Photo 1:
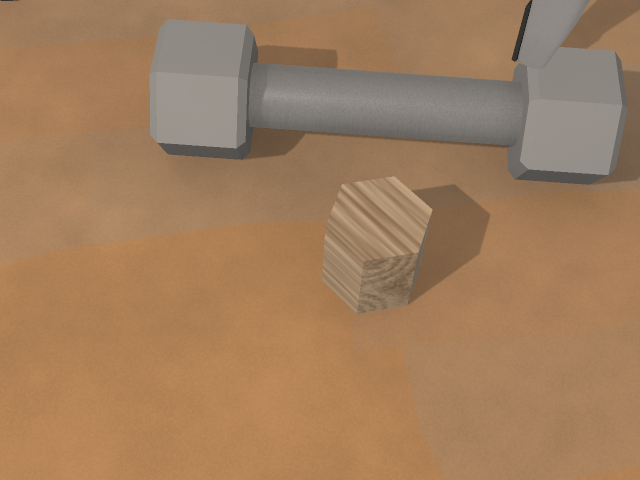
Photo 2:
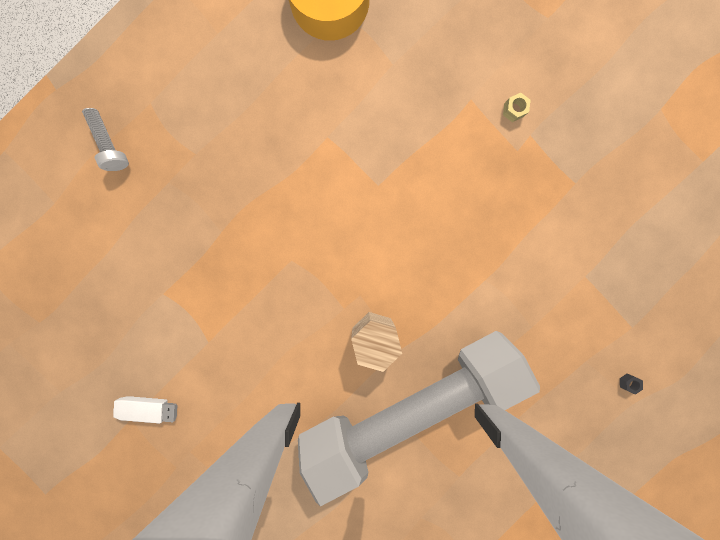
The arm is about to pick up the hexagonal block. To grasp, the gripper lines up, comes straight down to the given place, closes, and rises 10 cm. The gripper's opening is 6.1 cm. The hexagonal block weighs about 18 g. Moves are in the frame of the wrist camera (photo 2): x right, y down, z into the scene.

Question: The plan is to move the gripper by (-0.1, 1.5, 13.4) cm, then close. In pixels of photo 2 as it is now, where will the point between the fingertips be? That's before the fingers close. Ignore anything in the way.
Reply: (370, 350)

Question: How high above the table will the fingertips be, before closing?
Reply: 0.2 cm

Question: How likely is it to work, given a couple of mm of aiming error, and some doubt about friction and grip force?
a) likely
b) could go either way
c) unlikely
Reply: b

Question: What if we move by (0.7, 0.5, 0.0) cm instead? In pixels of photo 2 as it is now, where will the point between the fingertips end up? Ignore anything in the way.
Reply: (406, 425)

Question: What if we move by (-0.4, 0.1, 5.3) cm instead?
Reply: (371, 364)

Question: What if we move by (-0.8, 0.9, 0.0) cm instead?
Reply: (363, 434)

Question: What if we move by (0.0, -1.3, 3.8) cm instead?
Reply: (380, 344)
